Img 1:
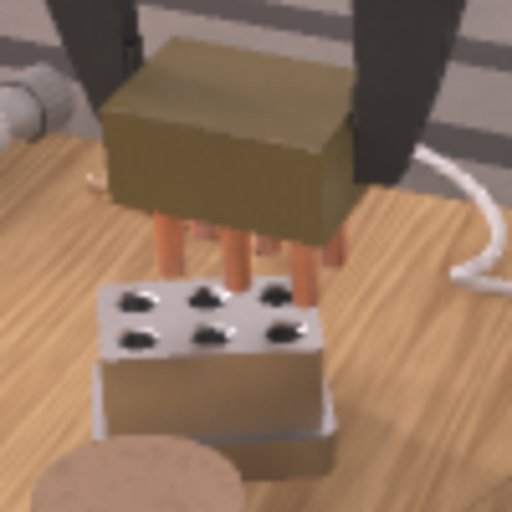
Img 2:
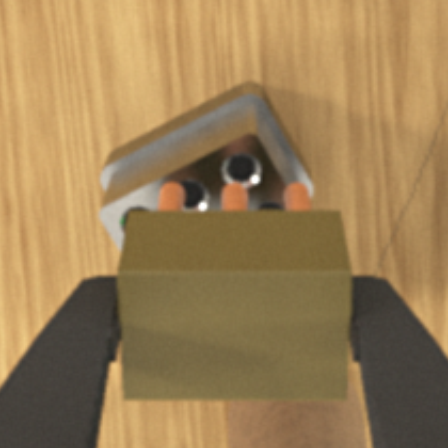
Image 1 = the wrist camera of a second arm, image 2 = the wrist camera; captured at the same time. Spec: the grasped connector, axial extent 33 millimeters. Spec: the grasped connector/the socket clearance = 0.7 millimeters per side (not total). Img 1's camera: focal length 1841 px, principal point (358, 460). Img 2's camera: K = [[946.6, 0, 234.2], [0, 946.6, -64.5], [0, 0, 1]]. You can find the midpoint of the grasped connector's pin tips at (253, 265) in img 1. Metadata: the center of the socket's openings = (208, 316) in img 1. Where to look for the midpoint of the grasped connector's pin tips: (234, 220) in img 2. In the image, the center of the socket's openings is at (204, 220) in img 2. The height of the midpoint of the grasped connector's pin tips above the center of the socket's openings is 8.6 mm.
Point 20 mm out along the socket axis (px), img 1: (205, 209)
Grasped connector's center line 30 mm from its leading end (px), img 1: (243, 106)
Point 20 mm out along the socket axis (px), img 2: (200, 274)
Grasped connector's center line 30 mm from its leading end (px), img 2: (234, 326)
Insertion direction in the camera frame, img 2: [0.00, -0.20, 0.98]
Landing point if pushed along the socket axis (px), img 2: (234, 199)
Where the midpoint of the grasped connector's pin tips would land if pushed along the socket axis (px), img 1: (254, 310)
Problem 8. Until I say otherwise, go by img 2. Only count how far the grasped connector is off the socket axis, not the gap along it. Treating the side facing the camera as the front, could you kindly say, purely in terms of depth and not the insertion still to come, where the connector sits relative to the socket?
In front of it
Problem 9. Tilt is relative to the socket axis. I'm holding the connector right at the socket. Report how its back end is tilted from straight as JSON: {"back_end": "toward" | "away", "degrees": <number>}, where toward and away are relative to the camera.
{"back_end": "away", "degrees": 6}
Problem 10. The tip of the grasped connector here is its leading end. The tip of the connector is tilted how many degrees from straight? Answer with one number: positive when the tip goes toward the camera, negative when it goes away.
+6°
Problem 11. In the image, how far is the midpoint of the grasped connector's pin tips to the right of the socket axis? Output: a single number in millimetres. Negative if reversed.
6
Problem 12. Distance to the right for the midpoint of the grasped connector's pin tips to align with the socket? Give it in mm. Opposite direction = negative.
-6
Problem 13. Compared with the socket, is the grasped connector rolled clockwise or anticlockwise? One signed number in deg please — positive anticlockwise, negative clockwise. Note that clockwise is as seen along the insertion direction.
-29
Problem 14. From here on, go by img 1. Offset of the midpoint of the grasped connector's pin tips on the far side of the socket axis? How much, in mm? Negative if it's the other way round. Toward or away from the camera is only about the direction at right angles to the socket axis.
1
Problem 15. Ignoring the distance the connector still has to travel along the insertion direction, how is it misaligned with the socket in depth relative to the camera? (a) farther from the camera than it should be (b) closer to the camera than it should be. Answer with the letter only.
a
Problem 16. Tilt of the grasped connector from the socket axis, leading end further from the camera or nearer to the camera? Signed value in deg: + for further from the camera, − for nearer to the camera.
5
